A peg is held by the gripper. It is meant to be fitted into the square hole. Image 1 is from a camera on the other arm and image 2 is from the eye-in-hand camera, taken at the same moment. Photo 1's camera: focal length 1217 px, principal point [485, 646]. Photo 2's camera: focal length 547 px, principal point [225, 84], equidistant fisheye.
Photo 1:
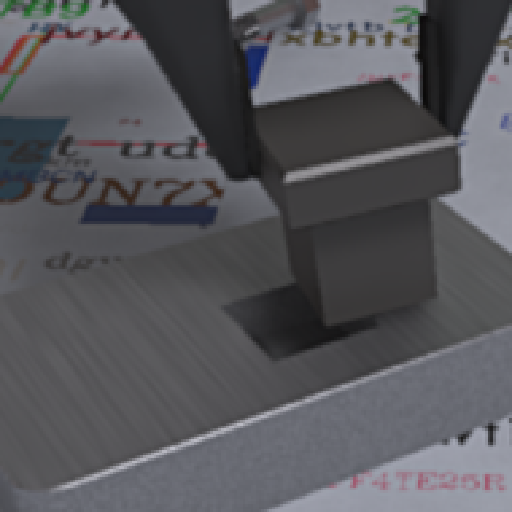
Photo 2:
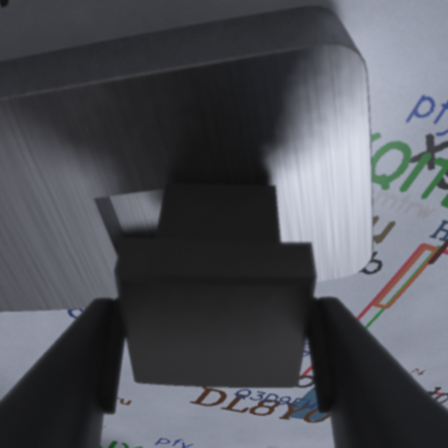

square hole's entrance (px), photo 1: [299, 315]
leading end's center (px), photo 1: [362, 284]
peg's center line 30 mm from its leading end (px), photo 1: [344, 137]
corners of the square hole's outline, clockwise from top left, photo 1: [219, 306], [323, 273], [381, 325], [273, 362]
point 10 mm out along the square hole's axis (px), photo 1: [294, 270]
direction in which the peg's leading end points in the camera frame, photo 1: [0.04, 0.69, 0.72]
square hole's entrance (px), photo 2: [157, 230]
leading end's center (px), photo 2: [220, 226]
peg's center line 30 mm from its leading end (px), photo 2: [215, 330]
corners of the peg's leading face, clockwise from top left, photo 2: [165, 182], [276, 185], [270, 264], [171, 261]
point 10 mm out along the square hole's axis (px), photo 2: [153, 261]
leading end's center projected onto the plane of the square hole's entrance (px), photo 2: [220, 220]
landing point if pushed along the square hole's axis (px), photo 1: [363, 293]

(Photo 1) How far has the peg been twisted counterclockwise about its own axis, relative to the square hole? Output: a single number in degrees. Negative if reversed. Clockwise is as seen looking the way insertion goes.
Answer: -10

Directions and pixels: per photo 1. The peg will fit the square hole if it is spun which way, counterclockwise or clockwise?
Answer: counterclockwise

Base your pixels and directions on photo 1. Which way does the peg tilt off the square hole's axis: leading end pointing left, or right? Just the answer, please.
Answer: right

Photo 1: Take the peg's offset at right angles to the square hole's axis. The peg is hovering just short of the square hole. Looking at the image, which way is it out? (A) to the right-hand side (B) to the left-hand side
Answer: A

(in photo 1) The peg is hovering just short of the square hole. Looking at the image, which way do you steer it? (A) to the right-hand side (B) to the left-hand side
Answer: B

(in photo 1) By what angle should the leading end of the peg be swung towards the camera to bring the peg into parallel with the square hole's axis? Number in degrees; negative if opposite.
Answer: -1

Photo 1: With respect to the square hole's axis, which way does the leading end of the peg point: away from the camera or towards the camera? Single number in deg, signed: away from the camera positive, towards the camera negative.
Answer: -1

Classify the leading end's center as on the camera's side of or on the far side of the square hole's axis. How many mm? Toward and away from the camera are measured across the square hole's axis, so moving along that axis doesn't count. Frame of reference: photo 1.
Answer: far side, 7 mm

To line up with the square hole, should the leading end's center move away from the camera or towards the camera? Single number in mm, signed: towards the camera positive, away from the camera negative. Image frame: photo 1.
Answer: +7
